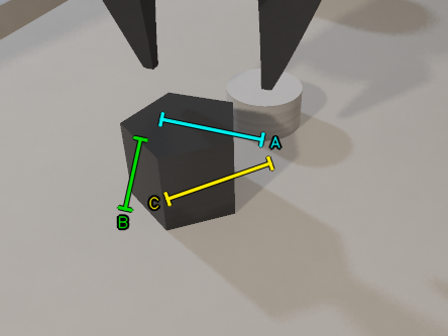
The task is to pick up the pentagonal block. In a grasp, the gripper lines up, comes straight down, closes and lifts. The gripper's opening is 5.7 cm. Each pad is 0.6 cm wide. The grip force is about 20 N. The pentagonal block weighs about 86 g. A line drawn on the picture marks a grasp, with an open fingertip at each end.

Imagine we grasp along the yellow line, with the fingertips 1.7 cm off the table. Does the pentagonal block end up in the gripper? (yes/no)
no
